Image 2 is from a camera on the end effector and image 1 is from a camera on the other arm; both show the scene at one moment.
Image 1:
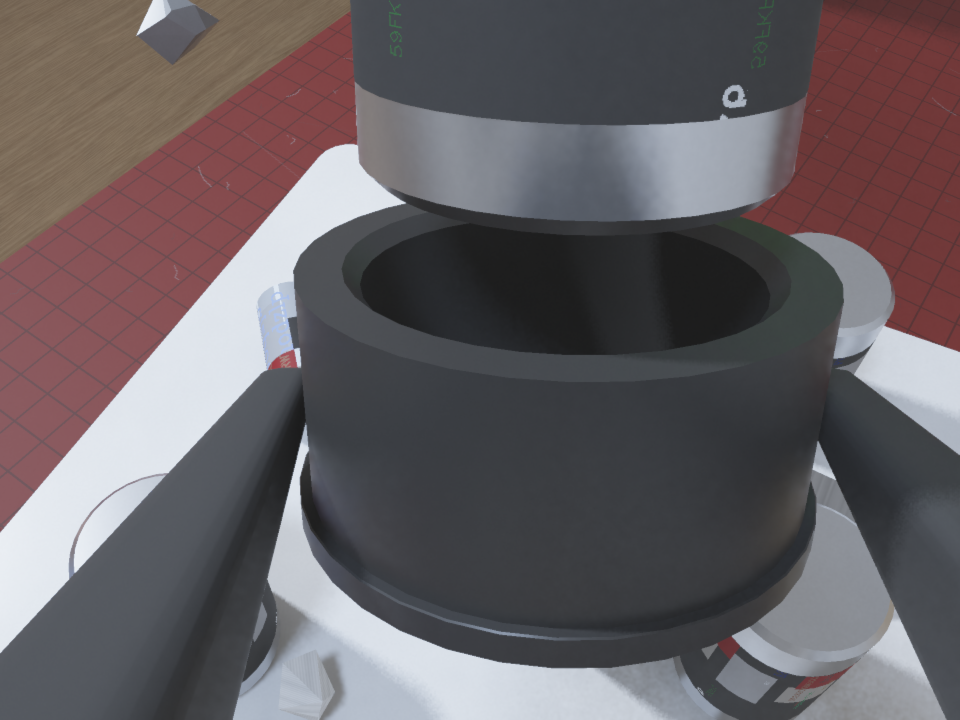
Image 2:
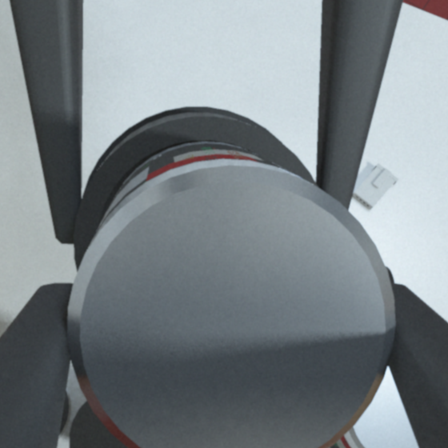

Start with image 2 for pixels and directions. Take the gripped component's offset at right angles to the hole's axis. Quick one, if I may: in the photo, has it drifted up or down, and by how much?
Up, 3 mm
